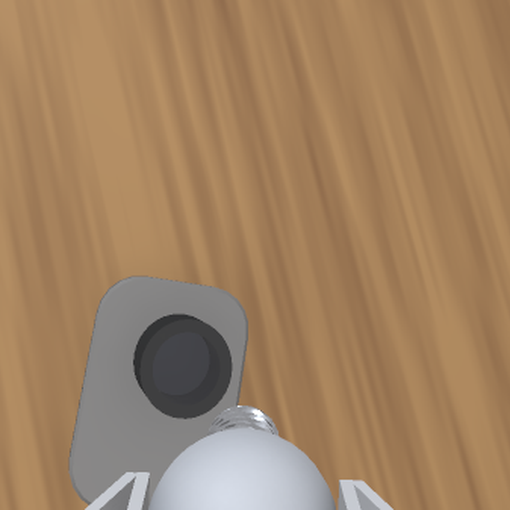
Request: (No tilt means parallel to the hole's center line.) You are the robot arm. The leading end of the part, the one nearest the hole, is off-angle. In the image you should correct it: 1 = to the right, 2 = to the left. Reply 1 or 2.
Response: 2

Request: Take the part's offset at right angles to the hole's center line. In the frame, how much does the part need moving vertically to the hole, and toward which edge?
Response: 6.8 mm, toward the top edge

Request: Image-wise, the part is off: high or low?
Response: Low

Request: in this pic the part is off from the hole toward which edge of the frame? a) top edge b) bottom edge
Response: b

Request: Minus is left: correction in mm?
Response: -4.3 mm

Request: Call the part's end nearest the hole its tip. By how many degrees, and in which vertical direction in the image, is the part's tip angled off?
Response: 14° up

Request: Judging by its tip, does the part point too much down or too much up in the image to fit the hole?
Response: up

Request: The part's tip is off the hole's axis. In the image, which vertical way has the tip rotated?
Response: Up
